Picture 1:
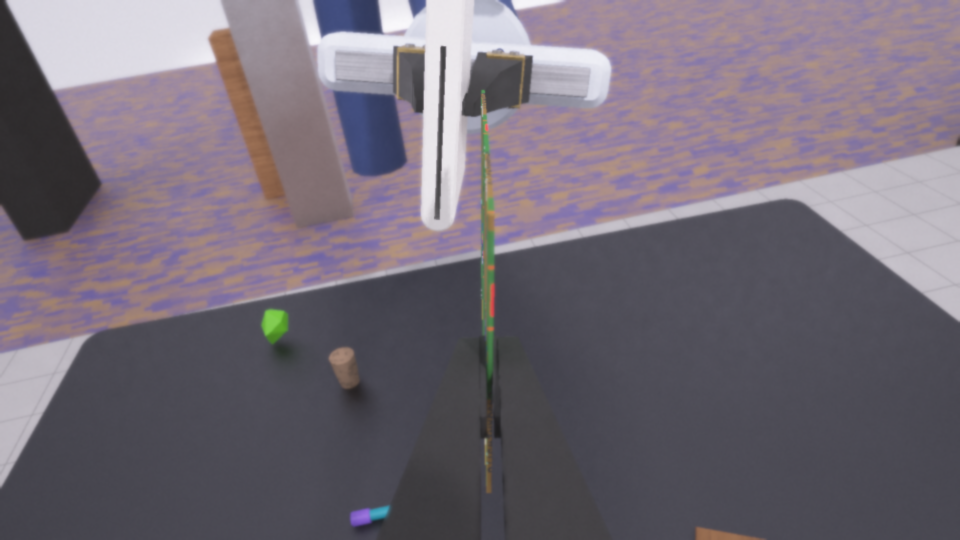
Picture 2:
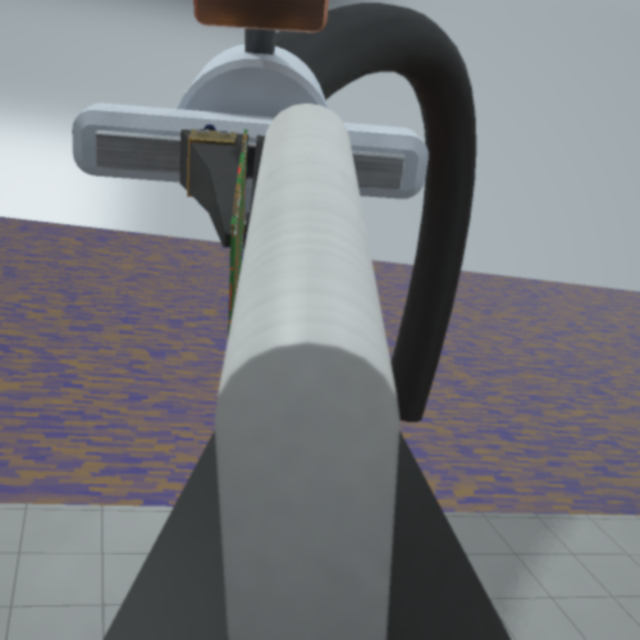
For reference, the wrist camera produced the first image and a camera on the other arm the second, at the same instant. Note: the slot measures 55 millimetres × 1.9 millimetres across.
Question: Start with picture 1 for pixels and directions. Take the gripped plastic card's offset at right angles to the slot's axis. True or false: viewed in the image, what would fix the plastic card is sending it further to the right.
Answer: False
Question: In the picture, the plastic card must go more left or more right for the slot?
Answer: More left
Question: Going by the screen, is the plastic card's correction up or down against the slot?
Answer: The correction is up on the screen.
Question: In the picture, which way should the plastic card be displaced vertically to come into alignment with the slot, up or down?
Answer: Up
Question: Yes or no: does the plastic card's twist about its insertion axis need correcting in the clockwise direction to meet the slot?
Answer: Yes
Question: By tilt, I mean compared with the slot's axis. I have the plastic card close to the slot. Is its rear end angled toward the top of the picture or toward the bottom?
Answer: Bottom
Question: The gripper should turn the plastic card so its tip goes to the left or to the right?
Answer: So the tip goes to the right.
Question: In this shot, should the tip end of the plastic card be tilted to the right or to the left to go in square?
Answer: It should be tilted to the right.
